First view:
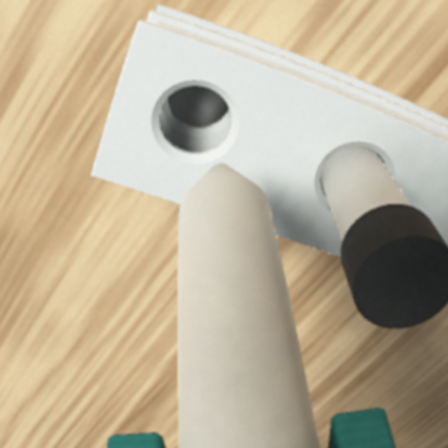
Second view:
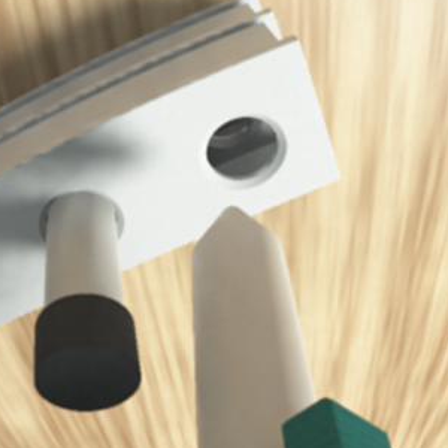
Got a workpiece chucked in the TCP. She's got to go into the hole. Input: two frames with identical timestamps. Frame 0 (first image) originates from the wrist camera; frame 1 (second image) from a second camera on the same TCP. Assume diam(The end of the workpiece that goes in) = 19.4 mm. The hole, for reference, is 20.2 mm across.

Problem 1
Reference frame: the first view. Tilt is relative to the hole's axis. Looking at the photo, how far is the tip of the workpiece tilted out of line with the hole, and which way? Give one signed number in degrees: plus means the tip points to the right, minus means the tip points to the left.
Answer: -4°
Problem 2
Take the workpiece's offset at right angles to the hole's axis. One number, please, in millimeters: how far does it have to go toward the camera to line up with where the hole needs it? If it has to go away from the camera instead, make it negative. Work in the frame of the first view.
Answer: +3.7 mm
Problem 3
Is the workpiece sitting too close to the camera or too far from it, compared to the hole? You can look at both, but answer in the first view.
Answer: Too far
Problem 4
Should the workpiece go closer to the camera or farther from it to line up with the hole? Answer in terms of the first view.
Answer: Closer
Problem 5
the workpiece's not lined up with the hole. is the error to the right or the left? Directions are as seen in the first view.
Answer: to the right
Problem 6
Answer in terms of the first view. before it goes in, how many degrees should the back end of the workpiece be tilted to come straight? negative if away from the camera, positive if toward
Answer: +8°
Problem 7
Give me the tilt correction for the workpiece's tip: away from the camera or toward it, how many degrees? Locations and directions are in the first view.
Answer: Away from the camera, 8°
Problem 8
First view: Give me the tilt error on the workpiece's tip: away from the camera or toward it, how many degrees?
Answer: Toward the camera, 8°
